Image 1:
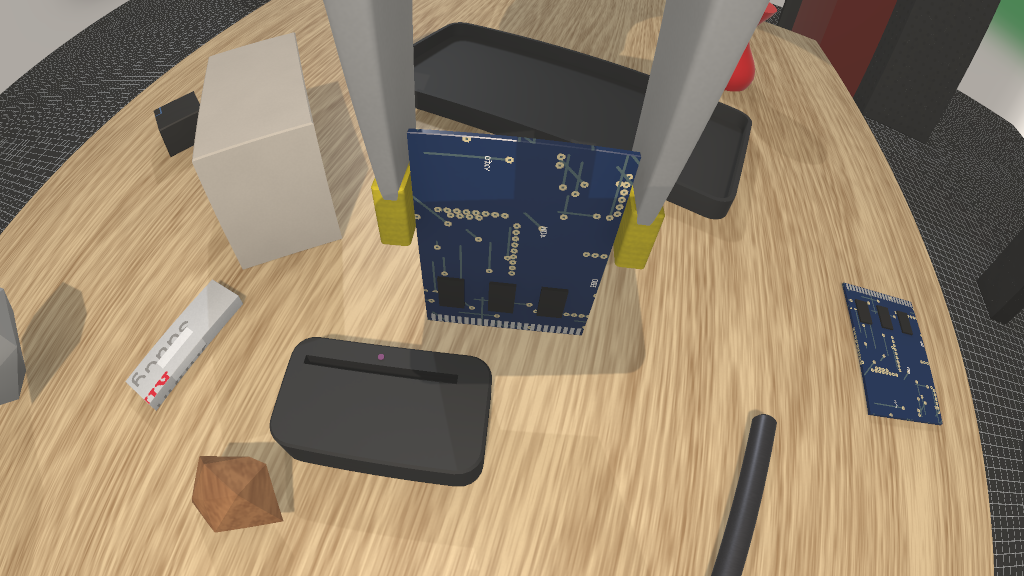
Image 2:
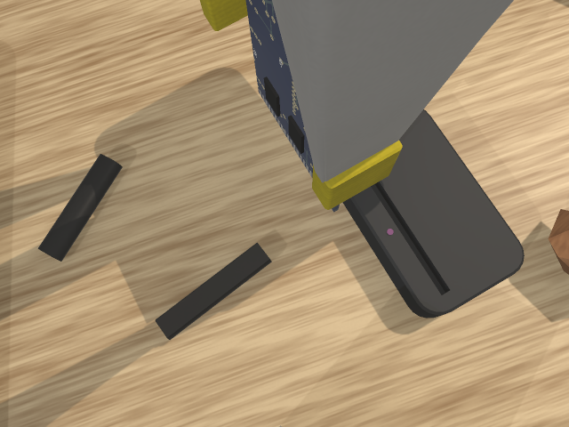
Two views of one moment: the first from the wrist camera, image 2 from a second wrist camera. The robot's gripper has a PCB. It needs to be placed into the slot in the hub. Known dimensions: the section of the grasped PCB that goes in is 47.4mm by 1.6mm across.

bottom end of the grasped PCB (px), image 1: [504, 326]
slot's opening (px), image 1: [378, 369]
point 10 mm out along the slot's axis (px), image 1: [372, 353]
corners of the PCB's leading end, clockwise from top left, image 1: [429, 316], [580, 331], [580, 335], [429, 320]
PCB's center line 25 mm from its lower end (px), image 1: [510, 275]
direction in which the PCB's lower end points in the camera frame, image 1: [-0.07, 0.60, 0.80]
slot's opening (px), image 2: [401, 225]
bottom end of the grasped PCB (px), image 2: [297, 149]
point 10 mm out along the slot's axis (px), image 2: [407, 217]
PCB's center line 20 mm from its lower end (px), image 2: [297, 122]
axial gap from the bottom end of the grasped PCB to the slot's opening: 5.9 mm
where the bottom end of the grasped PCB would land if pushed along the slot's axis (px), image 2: [297, 156]
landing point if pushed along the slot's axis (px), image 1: [503, 336]

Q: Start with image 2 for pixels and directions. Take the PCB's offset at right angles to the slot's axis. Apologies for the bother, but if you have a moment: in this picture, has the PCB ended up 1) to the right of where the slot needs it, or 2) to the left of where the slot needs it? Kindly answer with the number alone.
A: 2

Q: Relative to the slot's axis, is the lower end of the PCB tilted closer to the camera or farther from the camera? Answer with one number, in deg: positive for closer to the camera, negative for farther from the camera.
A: 1

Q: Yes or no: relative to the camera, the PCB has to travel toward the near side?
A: Yes

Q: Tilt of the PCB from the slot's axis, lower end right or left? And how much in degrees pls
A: 0°

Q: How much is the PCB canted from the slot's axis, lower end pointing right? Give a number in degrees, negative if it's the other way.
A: 0

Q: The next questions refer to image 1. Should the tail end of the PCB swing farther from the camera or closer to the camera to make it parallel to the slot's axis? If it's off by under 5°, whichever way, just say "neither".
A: neither
